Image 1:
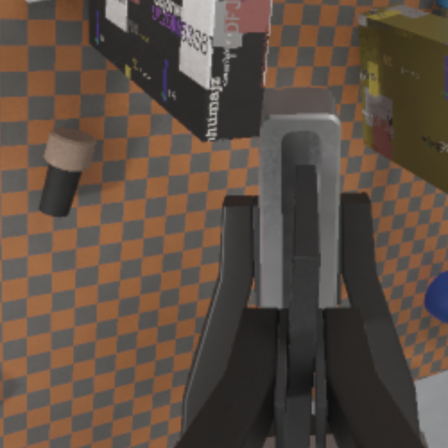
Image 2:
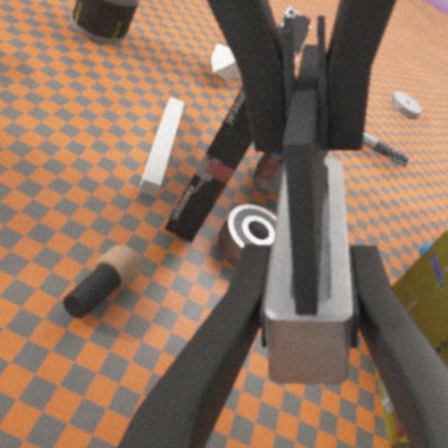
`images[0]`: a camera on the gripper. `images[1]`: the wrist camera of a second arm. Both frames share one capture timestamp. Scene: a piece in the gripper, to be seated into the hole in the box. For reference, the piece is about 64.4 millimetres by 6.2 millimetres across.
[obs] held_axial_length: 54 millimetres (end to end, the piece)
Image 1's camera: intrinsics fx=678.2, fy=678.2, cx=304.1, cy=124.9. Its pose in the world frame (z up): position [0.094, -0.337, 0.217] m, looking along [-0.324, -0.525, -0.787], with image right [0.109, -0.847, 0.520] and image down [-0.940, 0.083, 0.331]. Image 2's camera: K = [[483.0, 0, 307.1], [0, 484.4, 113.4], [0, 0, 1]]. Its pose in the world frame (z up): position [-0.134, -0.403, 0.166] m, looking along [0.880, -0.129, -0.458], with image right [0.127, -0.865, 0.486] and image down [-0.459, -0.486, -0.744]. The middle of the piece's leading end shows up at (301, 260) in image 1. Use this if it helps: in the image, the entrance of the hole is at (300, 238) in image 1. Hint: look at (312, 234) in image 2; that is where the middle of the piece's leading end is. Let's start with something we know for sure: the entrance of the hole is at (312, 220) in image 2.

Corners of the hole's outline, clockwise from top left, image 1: (281, 131), (321, 131), (318, 334), (282, 334)
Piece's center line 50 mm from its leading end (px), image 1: (300, 367)
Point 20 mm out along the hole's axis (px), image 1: (303, 273)
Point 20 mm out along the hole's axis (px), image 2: (312, 170)
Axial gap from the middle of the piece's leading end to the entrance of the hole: 0.3 mm
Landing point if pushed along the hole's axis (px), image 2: (312, 235)
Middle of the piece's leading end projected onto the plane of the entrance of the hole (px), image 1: (301, 259)

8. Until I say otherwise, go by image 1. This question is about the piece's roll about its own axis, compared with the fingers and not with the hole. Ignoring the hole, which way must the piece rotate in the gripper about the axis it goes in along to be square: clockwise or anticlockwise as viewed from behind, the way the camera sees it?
anticlockwise

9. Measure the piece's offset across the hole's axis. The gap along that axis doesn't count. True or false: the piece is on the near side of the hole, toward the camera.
False

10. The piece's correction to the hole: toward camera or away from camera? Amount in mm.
Toward camera, 7.5 mm.

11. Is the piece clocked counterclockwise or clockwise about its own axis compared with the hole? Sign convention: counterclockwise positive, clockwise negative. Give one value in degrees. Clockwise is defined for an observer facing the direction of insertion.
-2

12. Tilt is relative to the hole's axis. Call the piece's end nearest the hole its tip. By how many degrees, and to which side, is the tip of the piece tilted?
2° to the right

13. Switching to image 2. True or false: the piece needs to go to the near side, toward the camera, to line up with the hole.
False

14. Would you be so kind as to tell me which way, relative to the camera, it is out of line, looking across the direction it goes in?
Toward the camera
